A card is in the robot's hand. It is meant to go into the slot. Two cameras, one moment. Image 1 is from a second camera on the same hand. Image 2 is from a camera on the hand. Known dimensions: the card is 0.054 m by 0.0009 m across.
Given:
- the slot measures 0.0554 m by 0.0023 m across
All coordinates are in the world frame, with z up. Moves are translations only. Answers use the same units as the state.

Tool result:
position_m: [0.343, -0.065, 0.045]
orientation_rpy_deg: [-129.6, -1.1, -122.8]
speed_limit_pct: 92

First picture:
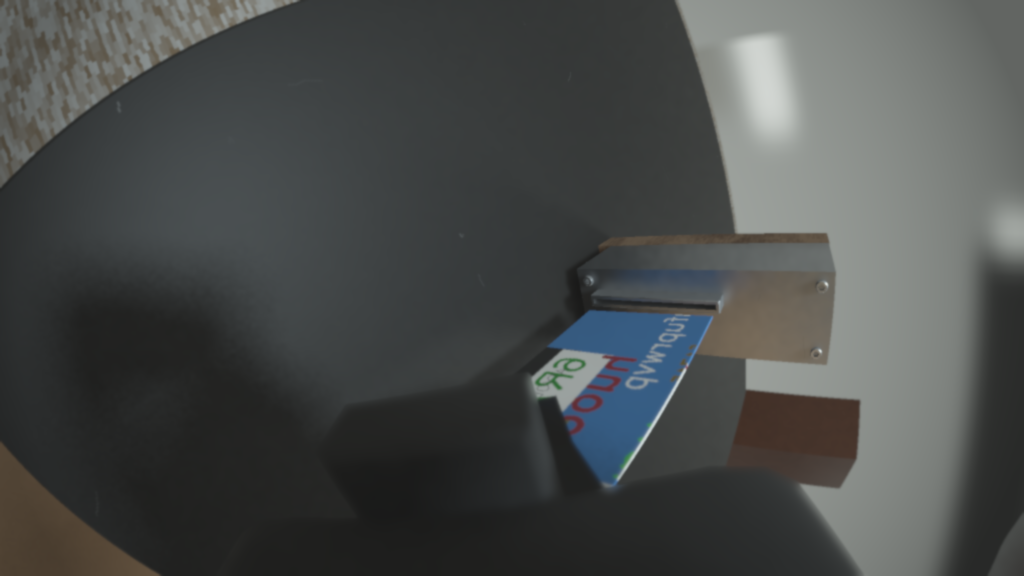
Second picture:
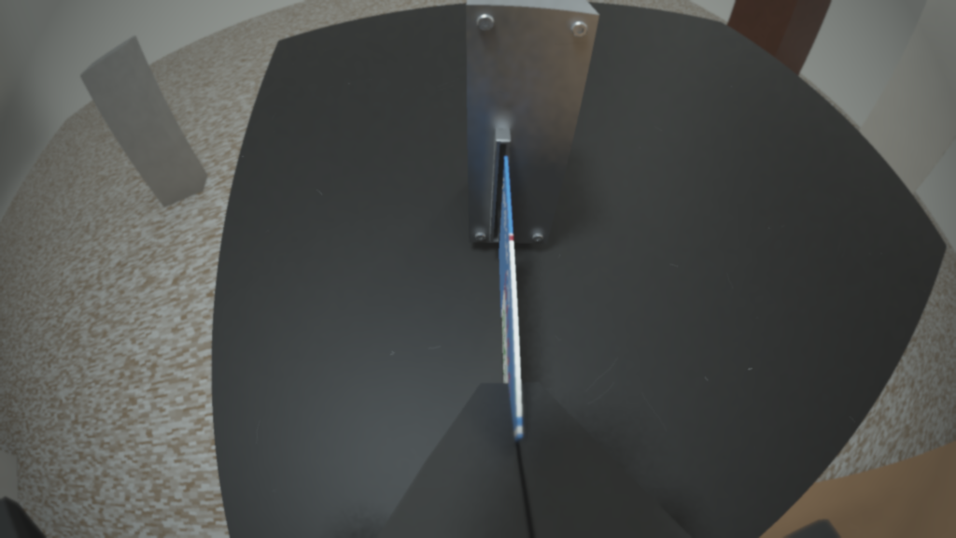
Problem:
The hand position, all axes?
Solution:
[0.343, -0.065, 0.045]
